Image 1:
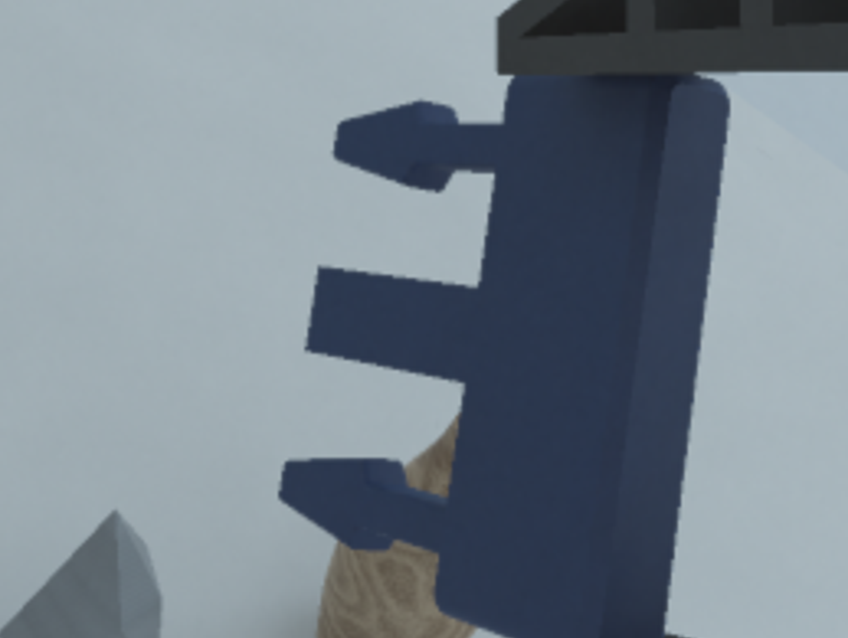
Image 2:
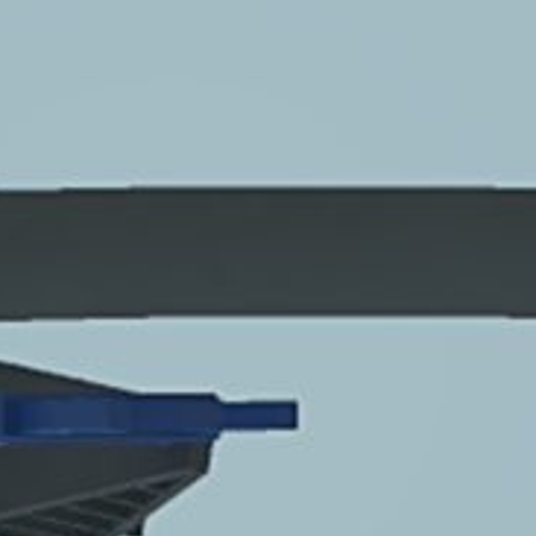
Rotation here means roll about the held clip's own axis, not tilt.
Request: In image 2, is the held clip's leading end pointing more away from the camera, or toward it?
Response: Toward

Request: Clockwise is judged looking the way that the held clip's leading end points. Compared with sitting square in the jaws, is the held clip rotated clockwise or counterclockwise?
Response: Clockwise

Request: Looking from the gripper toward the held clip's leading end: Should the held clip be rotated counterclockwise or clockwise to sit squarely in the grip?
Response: Counterclockwise

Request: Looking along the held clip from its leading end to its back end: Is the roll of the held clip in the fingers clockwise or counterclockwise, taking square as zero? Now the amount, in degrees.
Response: Counterclockwise, 12 degrees
